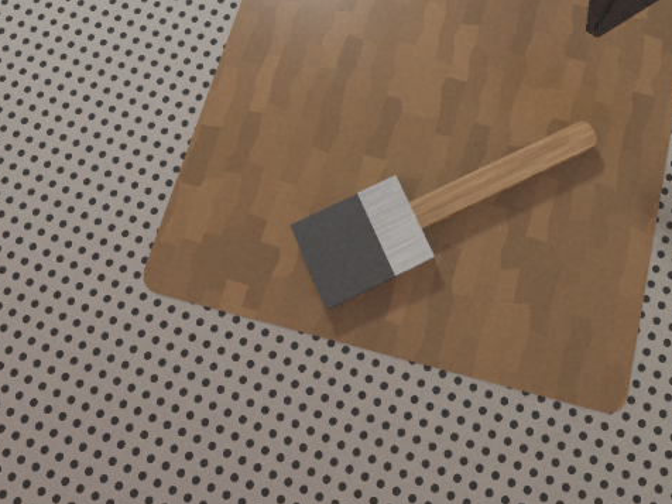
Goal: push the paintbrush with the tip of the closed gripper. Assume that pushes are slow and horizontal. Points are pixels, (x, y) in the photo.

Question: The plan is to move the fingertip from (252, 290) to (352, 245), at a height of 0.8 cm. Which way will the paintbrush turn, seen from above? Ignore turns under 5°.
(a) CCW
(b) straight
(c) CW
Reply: b
